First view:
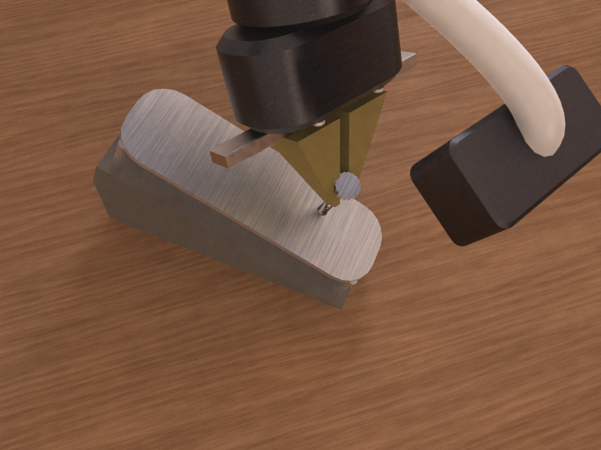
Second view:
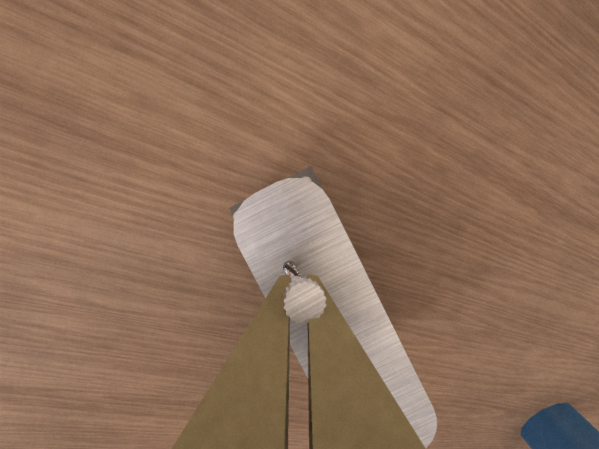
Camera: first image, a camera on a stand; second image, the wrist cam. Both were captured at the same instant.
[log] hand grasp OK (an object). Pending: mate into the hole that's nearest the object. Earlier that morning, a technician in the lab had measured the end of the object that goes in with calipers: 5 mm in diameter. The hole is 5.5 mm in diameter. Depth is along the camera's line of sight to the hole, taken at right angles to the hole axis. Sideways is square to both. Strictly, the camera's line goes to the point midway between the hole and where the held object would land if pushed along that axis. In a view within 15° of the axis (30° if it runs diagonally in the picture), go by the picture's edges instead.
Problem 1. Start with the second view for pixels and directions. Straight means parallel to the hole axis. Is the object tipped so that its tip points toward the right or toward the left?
Its tip points toward the left.
